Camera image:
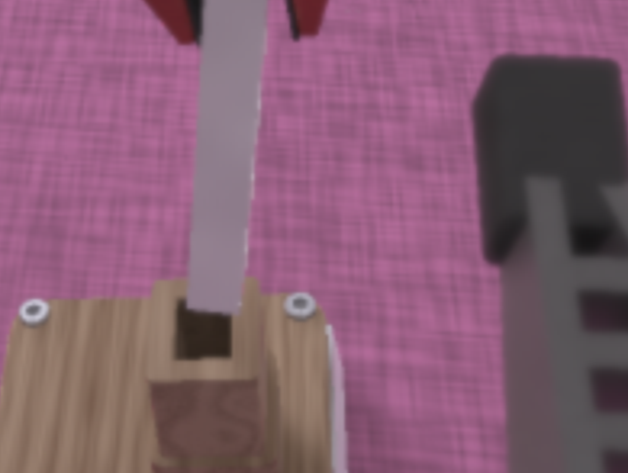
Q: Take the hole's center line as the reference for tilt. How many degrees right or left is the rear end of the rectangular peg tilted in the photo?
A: 8° right.
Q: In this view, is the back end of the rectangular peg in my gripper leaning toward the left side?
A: No
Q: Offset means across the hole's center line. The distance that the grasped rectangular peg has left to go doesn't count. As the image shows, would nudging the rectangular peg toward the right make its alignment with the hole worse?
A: Yes
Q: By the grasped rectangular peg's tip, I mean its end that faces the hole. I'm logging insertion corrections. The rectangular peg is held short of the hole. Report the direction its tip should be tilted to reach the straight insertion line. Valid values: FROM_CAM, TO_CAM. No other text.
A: FROM_CAM
